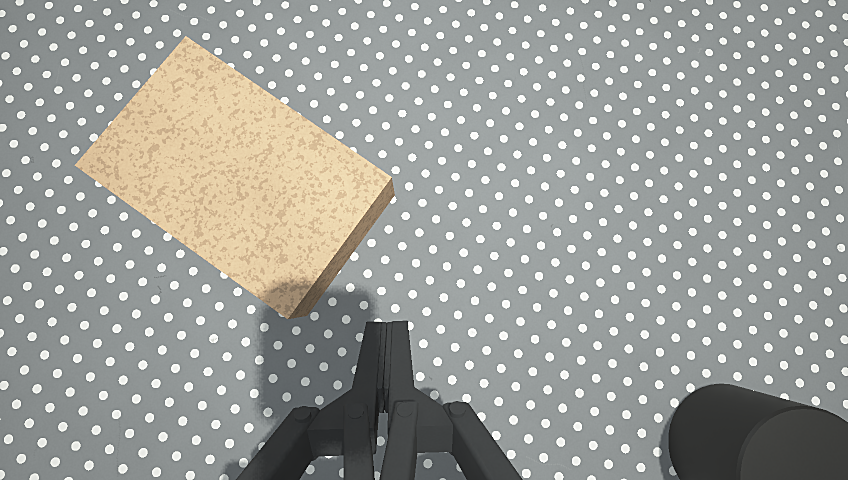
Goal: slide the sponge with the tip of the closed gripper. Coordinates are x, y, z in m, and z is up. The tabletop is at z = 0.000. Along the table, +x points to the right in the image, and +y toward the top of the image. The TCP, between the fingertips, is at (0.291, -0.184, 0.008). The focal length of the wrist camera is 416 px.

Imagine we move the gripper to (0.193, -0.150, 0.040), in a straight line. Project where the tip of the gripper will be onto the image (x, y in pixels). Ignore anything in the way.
(67, 231)

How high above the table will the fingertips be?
0.040 m

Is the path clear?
No
